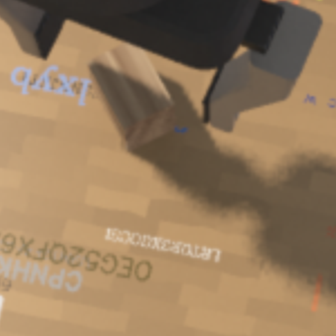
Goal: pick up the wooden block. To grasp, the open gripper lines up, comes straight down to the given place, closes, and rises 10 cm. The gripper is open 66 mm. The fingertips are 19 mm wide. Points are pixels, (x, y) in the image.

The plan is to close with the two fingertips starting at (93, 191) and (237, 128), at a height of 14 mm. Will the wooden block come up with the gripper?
No.
